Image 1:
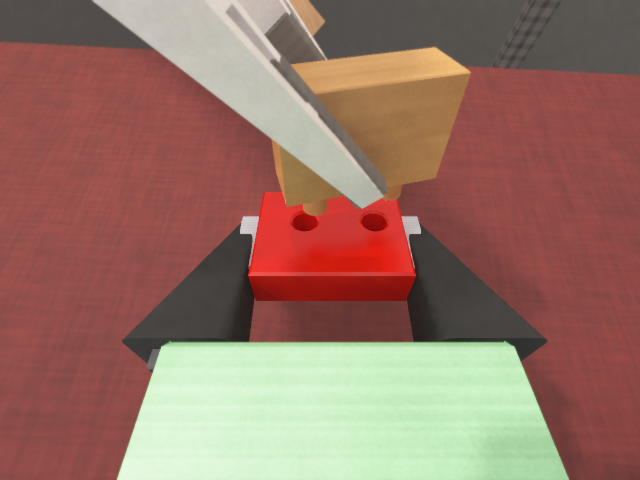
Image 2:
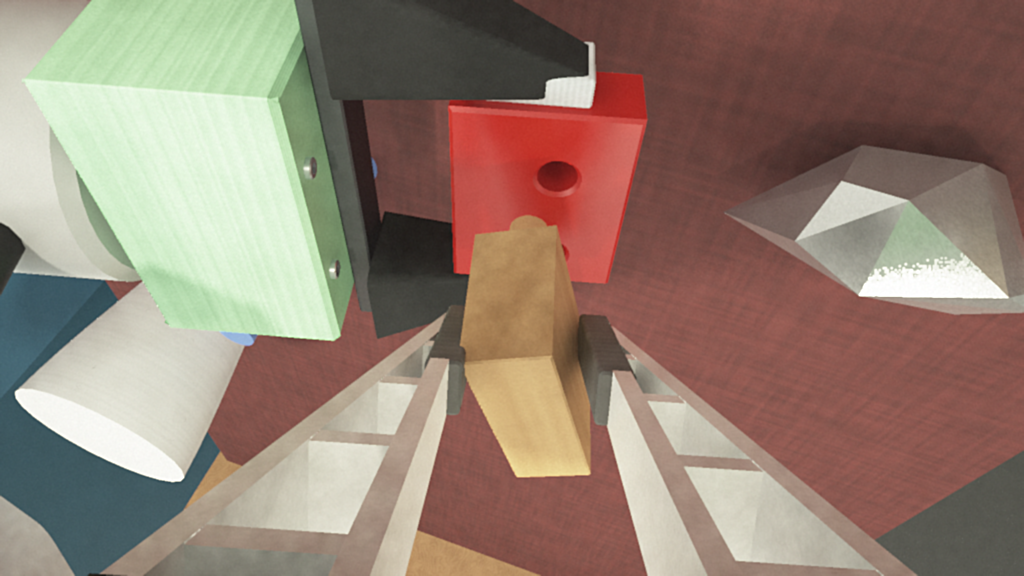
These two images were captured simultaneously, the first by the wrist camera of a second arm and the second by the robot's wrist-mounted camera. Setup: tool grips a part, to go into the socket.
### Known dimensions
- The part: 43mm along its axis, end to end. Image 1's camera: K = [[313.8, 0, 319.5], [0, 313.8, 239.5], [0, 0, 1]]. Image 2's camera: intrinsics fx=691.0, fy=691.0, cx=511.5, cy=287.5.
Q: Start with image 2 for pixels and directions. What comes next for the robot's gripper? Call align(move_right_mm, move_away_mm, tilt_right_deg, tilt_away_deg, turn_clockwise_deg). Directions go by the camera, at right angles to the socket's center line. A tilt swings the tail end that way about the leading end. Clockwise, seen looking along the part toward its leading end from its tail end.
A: align(2.6, -3.6, 1, 1, 16)
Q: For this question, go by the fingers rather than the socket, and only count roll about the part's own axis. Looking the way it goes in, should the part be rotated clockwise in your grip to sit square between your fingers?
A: Yes
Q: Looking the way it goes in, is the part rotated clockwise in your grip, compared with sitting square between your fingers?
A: No
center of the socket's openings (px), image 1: (339, 220)
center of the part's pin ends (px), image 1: (352, 200)
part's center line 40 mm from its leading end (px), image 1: (363, 82)
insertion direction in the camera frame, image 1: [0.00, 0.66, 0.75]
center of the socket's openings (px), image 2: (552, 219)
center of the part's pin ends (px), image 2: (540, 265)
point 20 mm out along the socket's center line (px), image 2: (550, 281)
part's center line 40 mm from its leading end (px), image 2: (532, 412)
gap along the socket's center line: 12.1 mm
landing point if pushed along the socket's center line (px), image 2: (541, 229)
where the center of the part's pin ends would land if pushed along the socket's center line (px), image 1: (349, 224)
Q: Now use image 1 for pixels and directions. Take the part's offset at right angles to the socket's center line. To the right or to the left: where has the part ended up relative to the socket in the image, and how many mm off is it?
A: To the right, 4.0 mm
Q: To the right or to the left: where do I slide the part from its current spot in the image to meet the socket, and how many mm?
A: To the left, 4.0 mm
